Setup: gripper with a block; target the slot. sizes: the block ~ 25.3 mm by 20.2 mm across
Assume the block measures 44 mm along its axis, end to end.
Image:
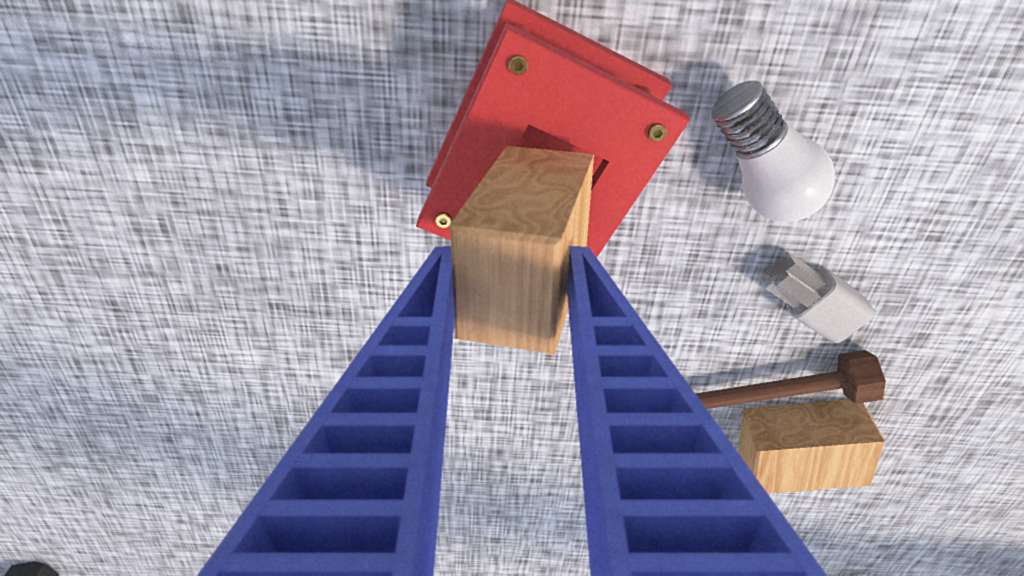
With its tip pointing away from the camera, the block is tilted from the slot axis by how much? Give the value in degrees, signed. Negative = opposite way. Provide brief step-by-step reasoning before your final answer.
Tip at (548, 199)
30 mm back along its center line: (520, 259)
If it were straight, that would be at (553, 272)
The difference has a component of 13.2 px nearer to the camera
At about 4.04 px/mm, that's 13.2 / 4.04 = 3.3 mm
Its back end leans asin(3.3 / 30) = 6° that way, so its tip points further from the camera
=> 6
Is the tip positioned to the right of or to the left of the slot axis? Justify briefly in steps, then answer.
Tip at (548, 199), slot at (543, 188)
Gap along the axis ≈ 4.2 mm
Pushed straight in, it lands at (547, 190)
Its miss has a component of 4.0 px to the right
Scale that way ≈ 4.1 px/mm
Offset = 4.0 / 4.1 = 1.0 mm
=> right
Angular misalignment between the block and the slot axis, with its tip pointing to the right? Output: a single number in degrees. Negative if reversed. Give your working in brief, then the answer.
Tip at (548, 199)
30 mm back along its center line: (520, 259)
If it were straight, that would be at (553, 272)
The difference has a component of 32.4 px to the left
At about 4.95 px/mm, that's 32.4 / 4.95 = 6.5 mm
Its back end leans asin(6.5 / 30) = 13° that way, so its tip points to the right
=> 13
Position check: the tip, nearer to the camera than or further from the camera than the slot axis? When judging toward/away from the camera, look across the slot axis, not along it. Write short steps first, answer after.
Tip at (548, 199), slot at (543, 188)
Gap along the axis ≈ 4.2 mm
Pushed straight in, it lands at (547, 190)
Its miss has a component of 2.3 px further from the camera
Scale that way ≈ 3.63 px/mm
Offset = 2.3 / 3.63 = 0.6 mm
=> further
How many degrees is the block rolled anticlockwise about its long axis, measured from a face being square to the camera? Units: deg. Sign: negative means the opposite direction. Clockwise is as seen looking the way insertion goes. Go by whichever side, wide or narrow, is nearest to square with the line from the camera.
21
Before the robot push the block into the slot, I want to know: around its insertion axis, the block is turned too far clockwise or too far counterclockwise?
Too far counterclockwise
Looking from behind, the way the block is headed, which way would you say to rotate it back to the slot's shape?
Clockwise.
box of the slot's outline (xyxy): [481, 124, 609, 245]
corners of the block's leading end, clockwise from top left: (511, 149), (589, 156), (582, 246), (510, 237)
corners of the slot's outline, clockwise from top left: (528, 124), (609, 161), (557, 245), (481, 214)
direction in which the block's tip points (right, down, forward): [0.24, -0.52, 0.82]
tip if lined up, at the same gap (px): (544, 197)
